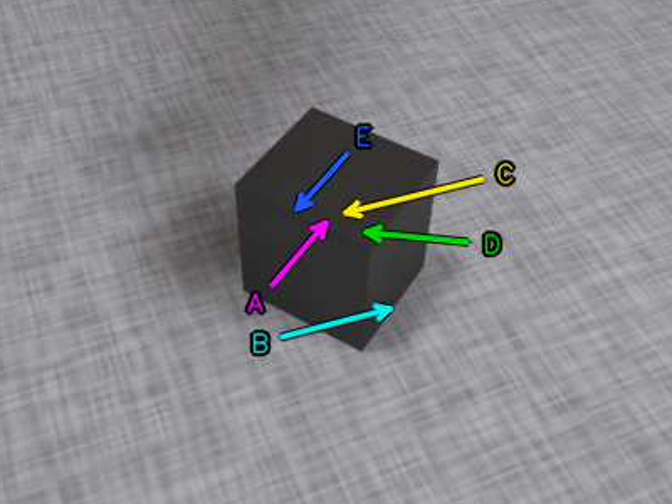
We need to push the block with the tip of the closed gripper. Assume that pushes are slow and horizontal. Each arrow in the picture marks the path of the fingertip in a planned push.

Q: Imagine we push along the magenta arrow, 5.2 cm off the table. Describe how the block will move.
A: It slides along with almost no turn.
